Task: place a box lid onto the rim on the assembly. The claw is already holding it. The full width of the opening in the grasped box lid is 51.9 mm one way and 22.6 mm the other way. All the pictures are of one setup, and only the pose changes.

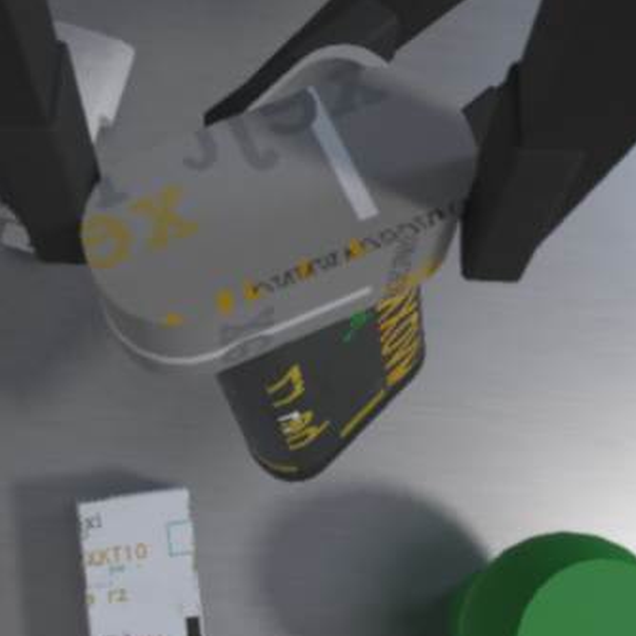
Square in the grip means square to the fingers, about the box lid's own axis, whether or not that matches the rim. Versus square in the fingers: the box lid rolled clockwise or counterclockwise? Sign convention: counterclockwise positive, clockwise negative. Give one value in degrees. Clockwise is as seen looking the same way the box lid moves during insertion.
+26
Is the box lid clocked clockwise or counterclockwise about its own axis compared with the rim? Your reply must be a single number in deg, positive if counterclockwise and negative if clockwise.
-21
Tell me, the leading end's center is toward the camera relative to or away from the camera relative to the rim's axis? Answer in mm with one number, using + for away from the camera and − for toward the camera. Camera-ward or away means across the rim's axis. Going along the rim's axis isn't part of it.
-24
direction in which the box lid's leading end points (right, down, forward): [-0.04, 0.39, 0.92]

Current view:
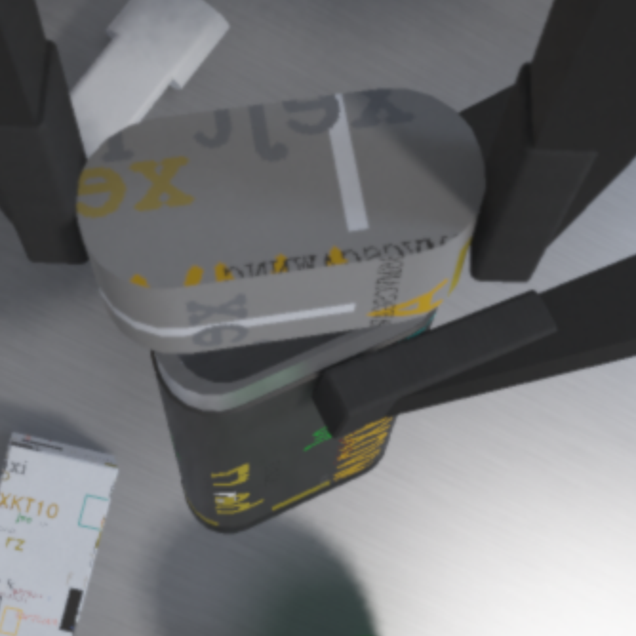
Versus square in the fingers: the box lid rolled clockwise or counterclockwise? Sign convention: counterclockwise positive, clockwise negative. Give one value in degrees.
+11
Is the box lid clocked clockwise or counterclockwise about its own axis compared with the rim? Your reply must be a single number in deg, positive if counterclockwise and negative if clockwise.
-16
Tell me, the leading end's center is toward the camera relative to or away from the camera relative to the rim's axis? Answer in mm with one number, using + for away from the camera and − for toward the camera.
-1
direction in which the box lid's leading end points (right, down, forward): [-0.02, 0.43, 0.90]

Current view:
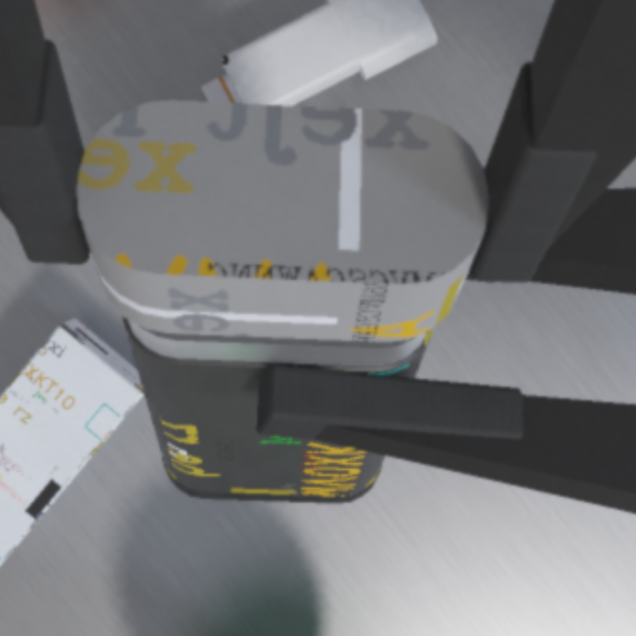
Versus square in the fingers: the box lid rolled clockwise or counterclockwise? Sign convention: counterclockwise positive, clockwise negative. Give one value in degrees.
0
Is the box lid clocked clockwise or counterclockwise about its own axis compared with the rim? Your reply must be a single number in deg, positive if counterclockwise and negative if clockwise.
0
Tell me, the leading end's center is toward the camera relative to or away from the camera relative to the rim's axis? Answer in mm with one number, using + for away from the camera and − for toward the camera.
0
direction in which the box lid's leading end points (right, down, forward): [-0.04, 0.39, 0.92]

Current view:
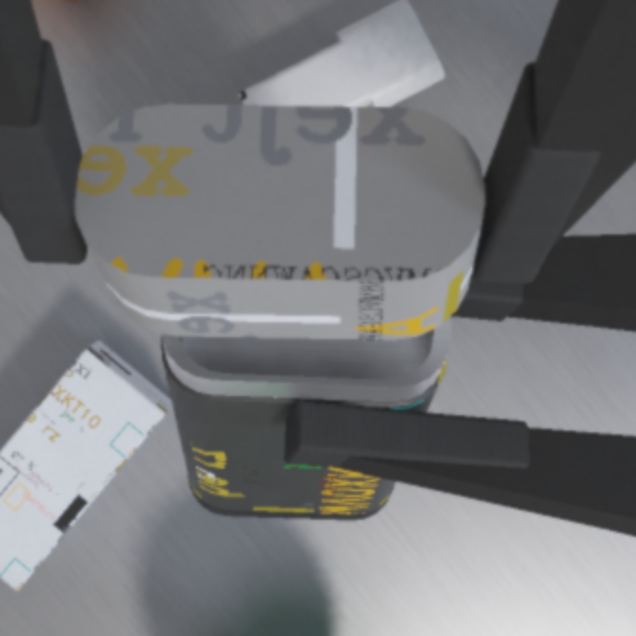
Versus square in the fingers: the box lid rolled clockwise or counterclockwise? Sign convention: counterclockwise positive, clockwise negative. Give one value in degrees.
0
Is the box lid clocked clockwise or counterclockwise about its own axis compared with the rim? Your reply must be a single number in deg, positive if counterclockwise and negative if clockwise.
0
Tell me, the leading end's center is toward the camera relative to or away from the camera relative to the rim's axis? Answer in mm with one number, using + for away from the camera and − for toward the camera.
0
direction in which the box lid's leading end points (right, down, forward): [0.03, 0.39, 0.92]

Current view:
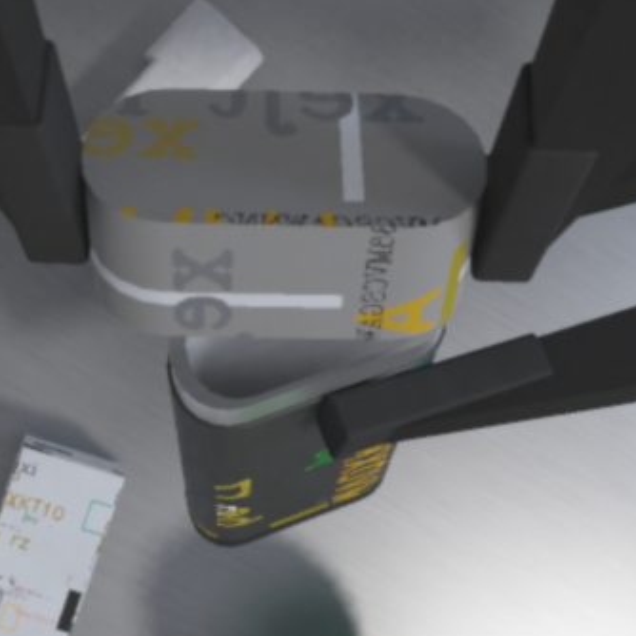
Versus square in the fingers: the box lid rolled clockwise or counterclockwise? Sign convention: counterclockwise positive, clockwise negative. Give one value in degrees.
+2
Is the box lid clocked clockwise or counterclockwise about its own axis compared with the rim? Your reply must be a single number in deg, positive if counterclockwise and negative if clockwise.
-21
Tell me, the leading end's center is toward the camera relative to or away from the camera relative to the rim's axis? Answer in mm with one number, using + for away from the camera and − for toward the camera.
-4
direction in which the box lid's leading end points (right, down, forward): [-0.06, 0.66, 0.75]

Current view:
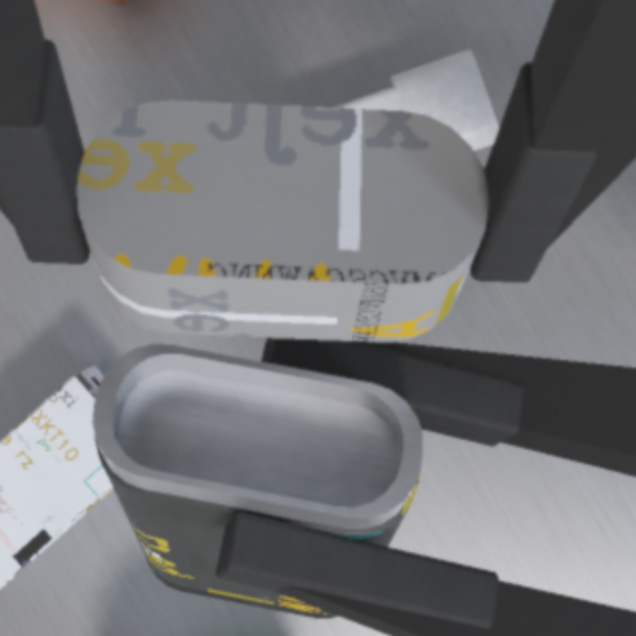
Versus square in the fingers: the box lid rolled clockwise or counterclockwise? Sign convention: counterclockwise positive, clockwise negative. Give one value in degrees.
0
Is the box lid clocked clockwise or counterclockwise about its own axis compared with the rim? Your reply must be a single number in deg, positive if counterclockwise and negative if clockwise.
+9
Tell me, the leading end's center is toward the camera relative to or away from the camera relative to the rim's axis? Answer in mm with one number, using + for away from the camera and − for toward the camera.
+24
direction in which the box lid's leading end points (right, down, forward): [-0.04, 0.39, 0.92]

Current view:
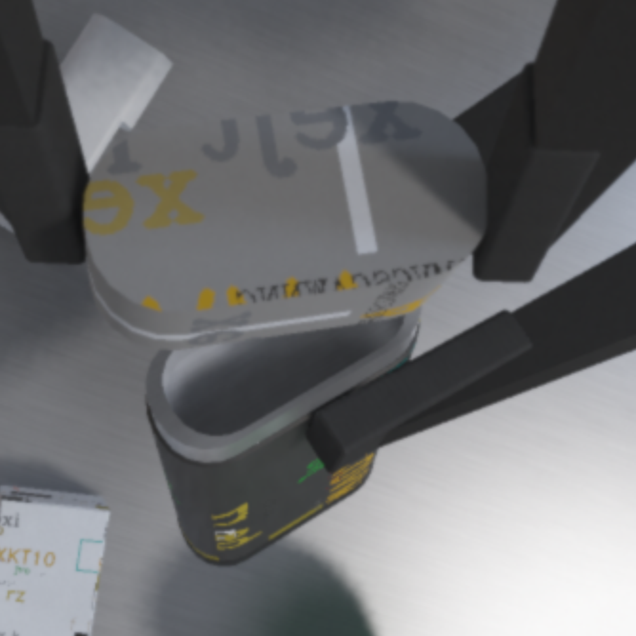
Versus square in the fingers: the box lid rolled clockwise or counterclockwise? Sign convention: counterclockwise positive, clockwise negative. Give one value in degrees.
+12
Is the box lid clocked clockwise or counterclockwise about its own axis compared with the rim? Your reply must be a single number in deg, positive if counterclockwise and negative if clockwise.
-21
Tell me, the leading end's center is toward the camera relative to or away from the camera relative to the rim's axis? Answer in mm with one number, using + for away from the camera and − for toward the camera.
+5
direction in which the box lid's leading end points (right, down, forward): [-0.14, 0.29, 0.95]

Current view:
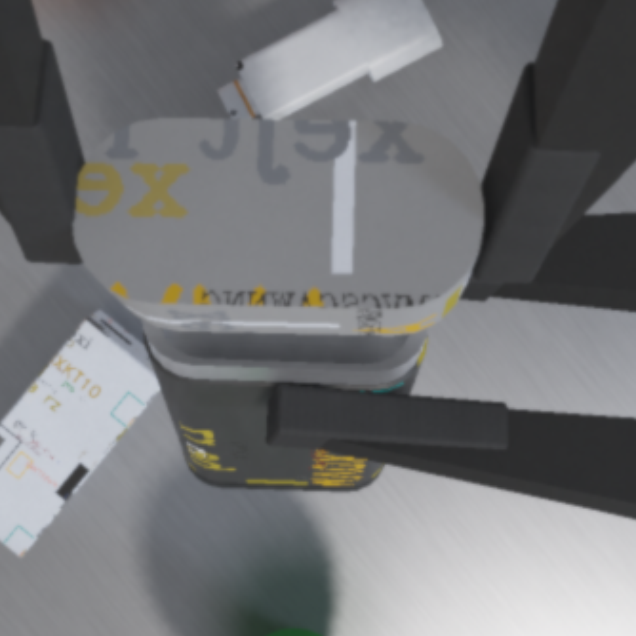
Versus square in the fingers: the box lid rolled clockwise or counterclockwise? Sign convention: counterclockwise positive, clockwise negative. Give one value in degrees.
0
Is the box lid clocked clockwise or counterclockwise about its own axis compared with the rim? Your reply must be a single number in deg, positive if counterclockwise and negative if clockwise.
0
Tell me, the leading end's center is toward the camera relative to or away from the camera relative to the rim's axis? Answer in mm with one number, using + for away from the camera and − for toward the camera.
0
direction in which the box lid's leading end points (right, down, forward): [0.04, 0.22, 0.97]
